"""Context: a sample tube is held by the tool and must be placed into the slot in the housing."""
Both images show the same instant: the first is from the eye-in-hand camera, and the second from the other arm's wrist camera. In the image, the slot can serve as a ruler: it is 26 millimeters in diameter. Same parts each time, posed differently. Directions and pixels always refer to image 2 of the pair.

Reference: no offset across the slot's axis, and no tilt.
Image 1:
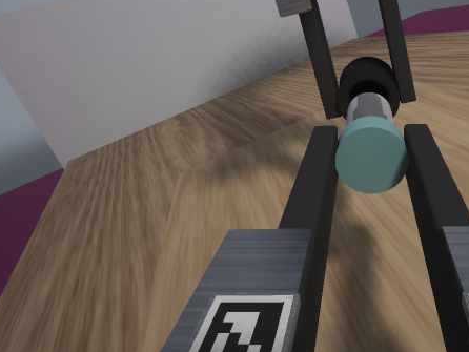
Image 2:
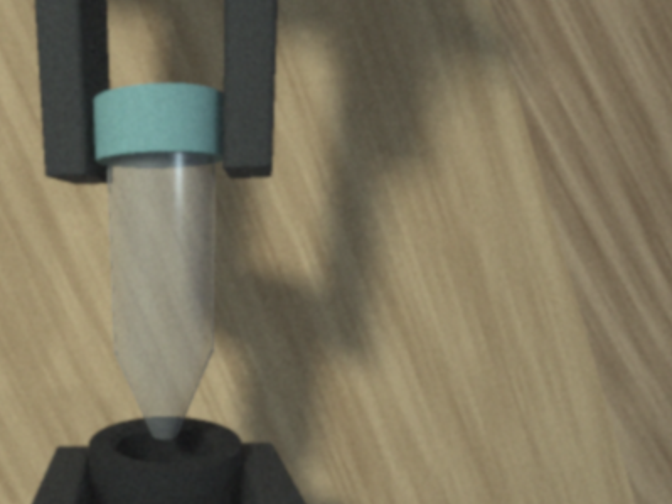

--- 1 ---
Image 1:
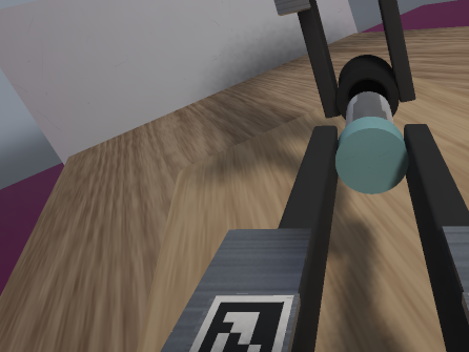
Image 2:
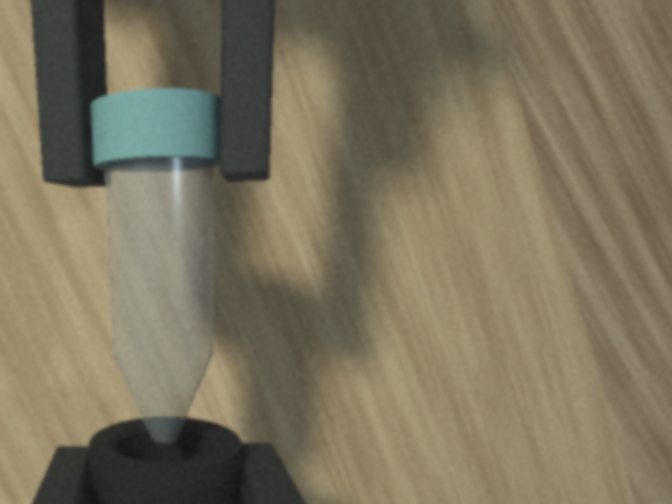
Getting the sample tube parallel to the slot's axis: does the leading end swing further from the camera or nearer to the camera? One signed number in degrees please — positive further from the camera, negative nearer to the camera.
0

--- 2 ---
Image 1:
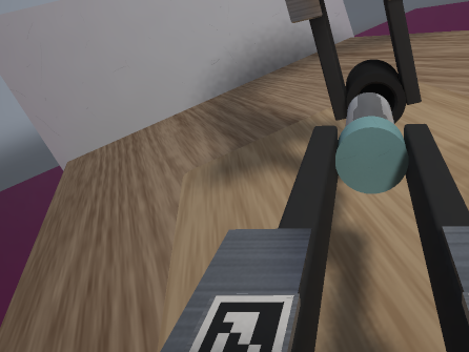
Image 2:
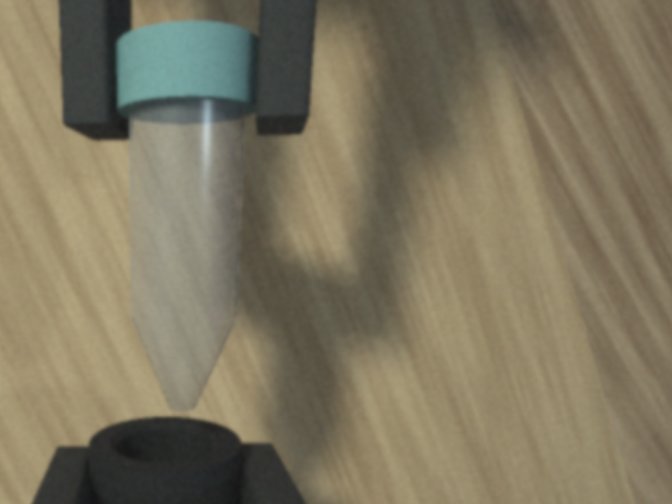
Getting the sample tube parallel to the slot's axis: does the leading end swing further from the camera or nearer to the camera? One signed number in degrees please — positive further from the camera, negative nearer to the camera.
-1

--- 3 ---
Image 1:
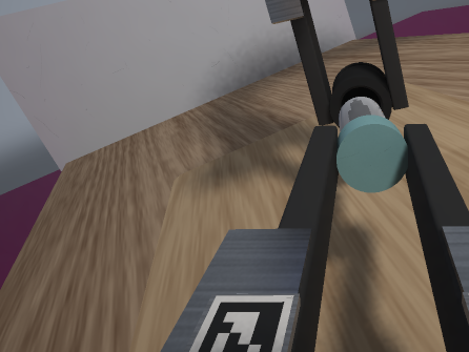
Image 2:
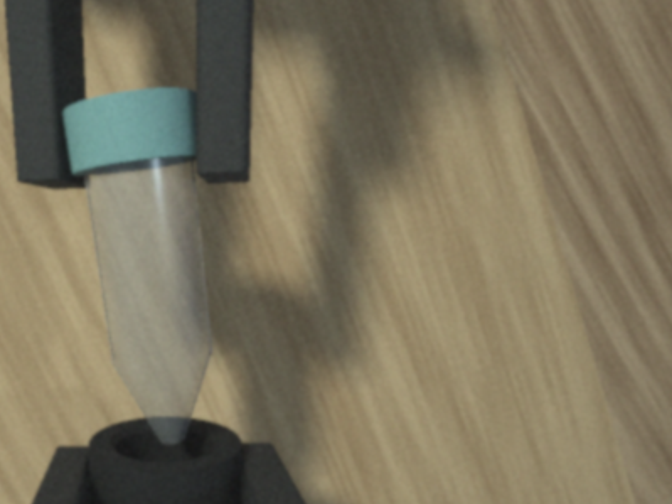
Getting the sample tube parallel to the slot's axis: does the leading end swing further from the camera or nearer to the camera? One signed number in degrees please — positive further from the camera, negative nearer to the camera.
-2

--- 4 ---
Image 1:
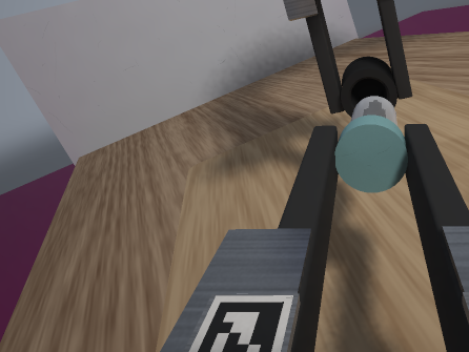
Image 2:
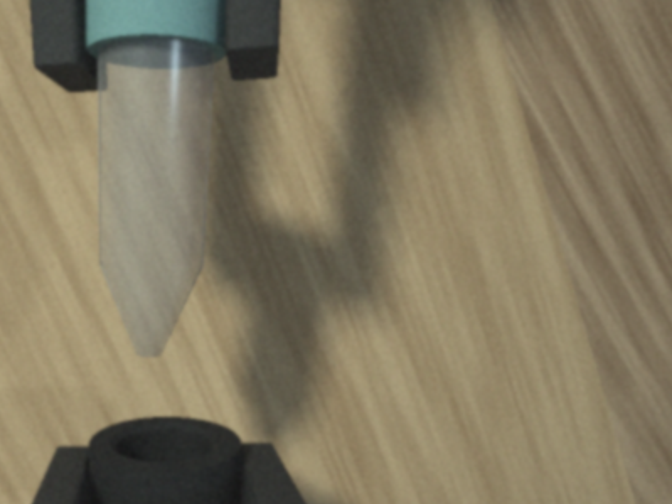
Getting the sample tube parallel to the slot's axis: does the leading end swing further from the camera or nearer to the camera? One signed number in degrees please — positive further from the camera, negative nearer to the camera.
-4
